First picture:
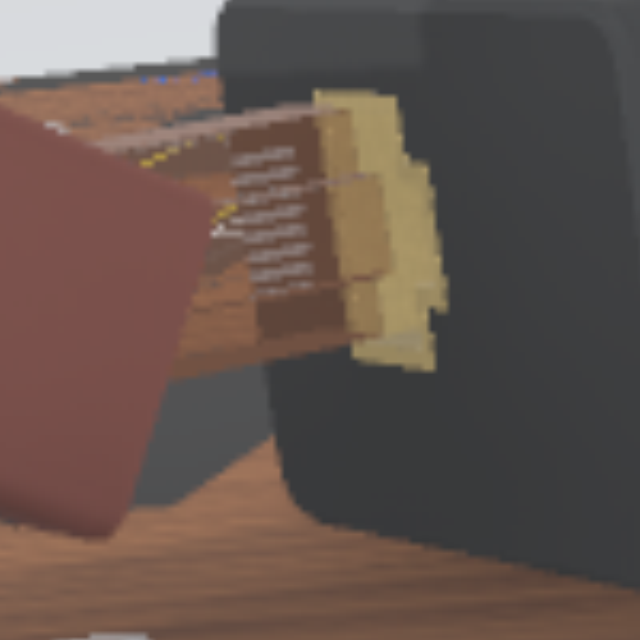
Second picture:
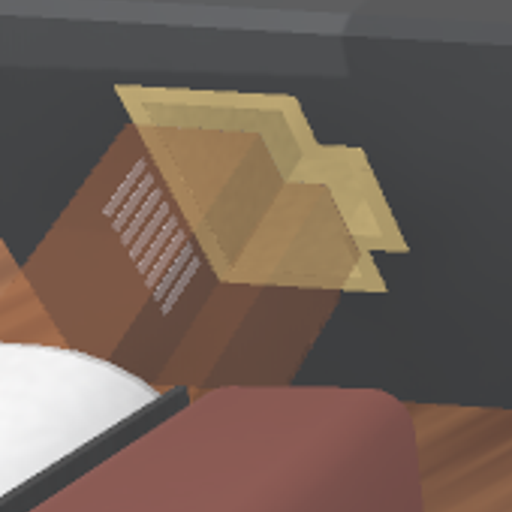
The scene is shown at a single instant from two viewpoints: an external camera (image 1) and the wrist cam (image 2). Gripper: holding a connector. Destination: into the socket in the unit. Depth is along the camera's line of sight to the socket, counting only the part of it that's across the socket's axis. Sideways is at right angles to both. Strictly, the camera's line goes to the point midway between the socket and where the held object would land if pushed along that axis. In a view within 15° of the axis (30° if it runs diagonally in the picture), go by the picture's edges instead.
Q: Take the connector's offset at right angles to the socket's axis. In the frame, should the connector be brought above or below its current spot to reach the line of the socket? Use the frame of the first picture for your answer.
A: Below
